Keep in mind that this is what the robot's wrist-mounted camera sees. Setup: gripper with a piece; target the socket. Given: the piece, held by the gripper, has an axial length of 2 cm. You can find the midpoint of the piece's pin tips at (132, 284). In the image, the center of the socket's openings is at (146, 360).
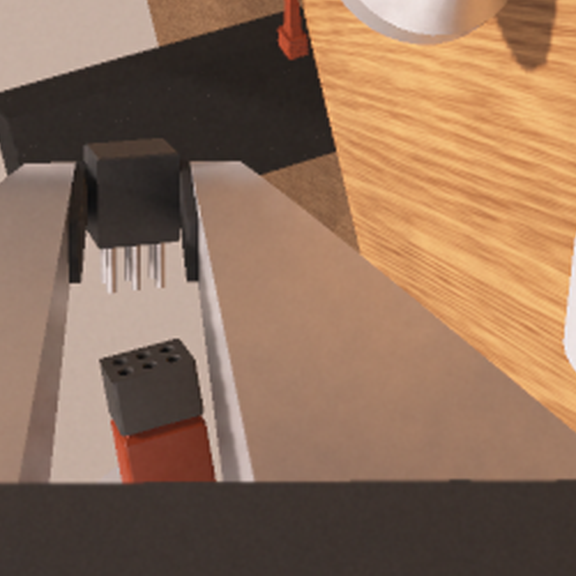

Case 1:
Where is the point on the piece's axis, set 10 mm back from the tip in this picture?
(132, 215)

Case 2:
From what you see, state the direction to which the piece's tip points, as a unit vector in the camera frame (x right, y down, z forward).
[0.01, 0.98, 0.18]

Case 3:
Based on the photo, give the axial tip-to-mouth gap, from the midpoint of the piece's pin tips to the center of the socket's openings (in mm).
11.5

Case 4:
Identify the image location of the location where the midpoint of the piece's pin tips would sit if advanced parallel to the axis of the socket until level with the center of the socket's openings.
(146, 360)

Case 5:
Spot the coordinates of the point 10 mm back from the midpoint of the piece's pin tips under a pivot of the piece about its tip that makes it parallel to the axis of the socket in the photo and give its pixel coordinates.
(120, 216)

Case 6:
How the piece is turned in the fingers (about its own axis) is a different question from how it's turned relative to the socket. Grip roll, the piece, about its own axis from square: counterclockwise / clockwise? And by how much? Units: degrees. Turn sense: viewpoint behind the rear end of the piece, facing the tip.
14° counterclockwise

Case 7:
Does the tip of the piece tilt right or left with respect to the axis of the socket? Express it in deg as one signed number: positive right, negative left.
-9

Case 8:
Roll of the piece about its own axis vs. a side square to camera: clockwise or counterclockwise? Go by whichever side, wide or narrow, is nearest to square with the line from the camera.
counterclockwise

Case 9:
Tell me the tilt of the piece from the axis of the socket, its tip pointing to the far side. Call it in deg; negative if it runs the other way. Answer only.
1
